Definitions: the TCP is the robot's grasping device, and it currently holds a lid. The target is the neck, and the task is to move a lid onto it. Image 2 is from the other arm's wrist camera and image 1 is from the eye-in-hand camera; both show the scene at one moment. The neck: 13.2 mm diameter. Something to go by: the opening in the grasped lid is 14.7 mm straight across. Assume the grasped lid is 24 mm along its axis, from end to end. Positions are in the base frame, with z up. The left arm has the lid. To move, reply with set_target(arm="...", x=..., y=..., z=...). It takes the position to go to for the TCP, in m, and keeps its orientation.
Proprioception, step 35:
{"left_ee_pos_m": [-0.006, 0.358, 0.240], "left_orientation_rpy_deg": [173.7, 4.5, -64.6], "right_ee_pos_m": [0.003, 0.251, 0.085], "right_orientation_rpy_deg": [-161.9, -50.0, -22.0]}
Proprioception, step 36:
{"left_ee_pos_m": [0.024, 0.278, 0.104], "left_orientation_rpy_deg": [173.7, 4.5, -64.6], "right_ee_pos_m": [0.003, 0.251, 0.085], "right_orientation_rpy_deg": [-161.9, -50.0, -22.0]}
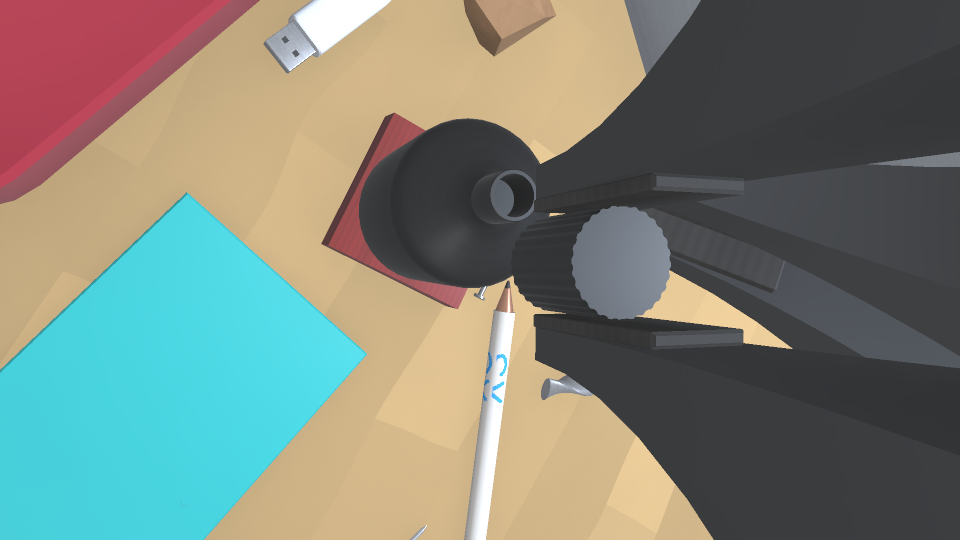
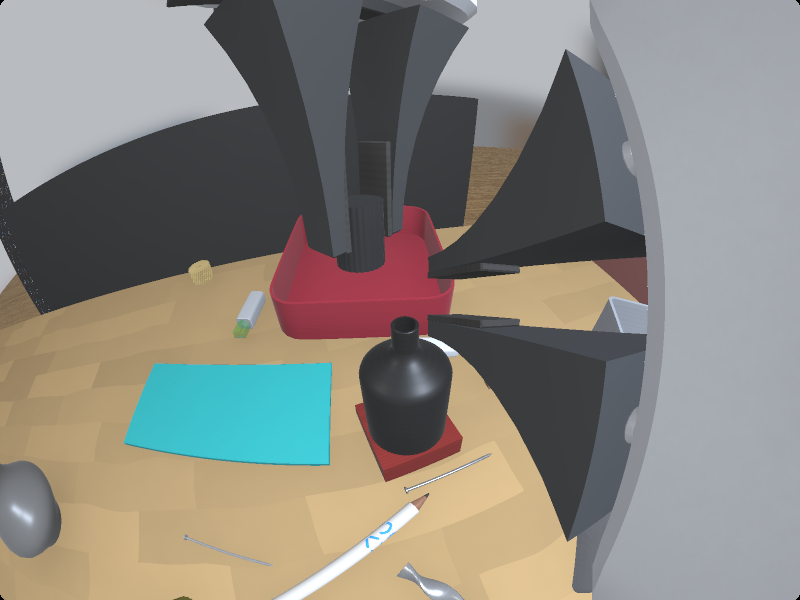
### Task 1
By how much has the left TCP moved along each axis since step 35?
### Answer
[0.030, -0.080, -0.136]
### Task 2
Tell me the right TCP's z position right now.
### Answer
0.085 m
